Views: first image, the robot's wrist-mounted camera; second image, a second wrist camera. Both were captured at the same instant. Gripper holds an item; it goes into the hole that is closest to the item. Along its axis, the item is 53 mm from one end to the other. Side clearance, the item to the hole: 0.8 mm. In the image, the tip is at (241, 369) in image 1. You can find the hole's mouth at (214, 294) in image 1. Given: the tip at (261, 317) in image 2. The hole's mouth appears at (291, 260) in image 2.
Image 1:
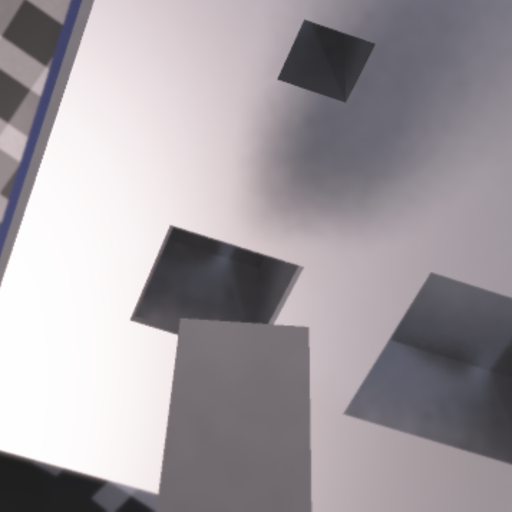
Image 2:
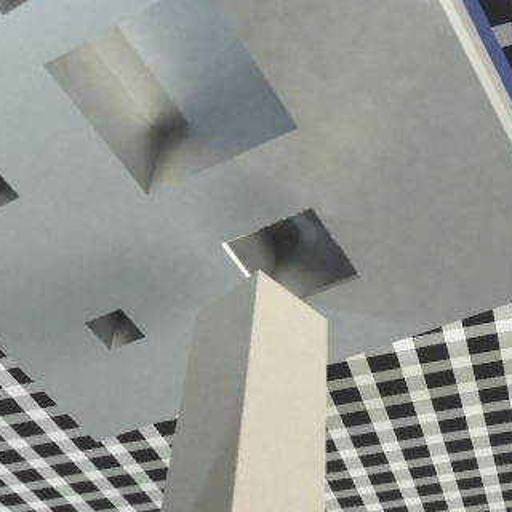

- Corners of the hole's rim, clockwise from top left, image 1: (172, 228), (298, 268), (253, 355), (134, 319)
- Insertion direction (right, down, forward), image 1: [0.08, -0.55, 0.83]
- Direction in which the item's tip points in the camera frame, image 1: [0.06, -0.52, 0.85]
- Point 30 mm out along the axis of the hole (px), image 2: (289, 441)
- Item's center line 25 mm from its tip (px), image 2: (243, 493)
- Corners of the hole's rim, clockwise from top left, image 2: (225, 245), (311, 210), (357, 276), (273, 307)
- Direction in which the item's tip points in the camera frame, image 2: [0.11, -0.56, 0.82]
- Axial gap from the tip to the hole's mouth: 1.21 cm
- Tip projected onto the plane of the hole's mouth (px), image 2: (264, 254)
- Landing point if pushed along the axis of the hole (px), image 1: (248, 283)
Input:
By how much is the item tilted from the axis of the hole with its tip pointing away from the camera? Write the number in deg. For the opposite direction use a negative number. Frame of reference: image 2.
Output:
-1.0
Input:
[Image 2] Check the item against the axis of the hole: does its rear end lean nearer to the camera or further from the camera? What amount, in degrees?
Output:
Further, 1.0 degrees
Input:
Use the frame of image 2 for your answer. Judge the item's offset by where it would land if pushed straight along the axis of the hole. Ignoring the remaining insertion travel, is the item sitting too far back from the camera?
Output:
No.
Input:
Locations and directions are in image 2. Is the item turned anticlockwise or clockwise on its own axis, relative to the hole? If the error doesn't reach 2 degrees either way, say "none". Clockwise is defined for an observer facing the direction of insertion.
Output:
Anticlockwise
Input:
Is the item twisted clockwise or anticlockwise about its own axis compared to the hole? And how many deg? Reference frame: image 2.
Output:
Anticlockwise, 17.2 degrees
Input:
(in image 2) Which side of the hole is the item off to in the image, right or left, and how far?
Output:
Left, 3.9 mm
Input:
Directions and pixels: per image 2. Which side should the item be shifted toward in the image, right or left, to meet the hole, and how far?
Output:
Right, 3.9 mm
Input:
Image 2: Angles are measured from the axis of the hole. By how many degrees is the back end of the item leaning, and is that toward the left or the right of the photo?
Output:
2.1°, toward the left.
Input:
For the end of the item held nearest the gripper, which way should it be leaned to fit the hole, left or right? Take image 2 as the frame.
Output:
right
